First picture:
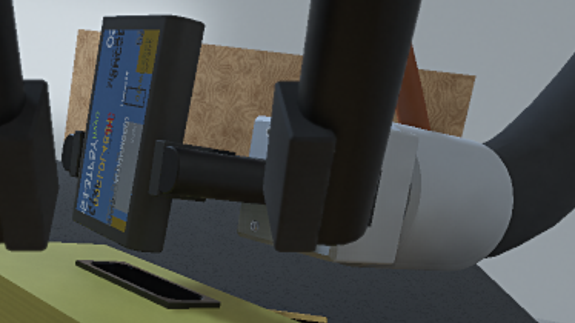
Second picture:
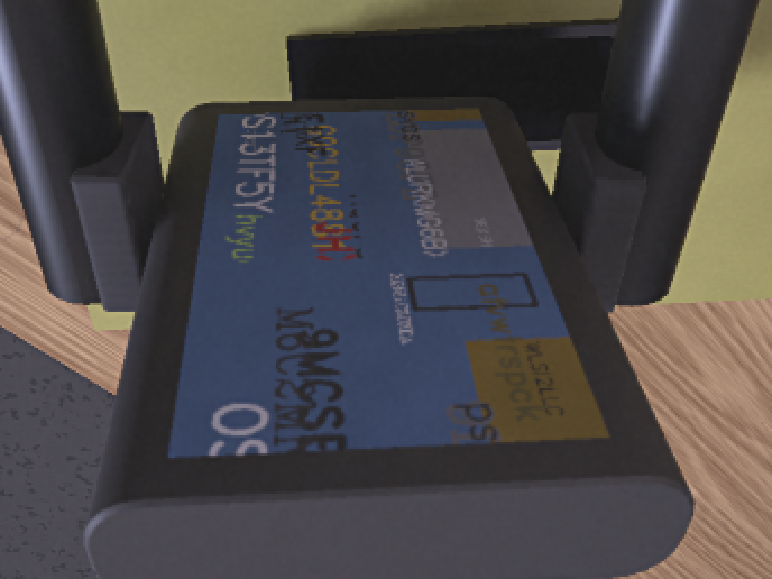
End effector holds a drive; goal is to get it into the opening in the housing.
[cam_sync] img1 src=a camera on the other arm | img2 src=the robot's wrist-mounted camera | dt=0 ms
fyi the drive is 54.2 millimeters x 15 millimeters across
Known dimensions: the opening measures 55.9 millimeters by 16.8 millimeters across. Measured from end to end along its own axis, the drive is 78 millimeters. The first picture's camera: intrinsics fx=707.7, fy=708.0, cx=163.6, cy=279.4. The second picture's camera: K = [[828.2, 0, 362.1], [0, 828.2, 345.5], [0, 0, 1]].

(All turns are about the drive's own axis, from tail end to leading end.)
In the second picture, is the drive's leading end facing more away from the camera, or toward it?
away
